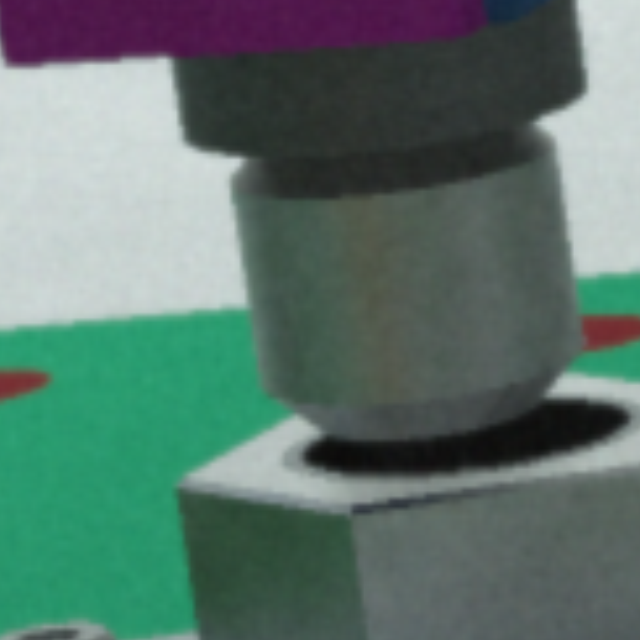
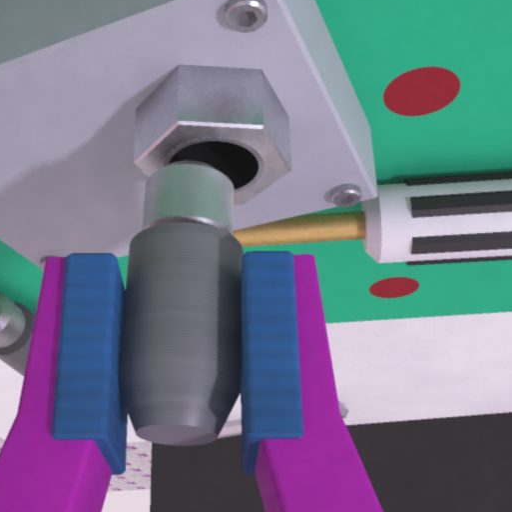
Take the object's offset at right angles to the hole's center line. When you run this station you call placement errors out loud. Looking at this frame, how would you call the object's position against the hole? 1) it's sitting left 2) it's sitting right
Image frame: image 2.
1

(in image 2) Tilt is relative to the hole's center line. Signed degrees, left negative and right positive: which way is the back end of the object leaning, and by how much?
-2°

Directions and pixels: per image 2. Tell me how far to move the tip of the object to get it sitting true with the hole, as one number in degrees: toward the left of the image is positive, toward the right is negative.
2°

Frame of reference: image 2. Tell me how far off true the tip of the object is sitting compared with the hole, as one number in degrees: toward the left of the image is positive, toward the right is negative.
-2°
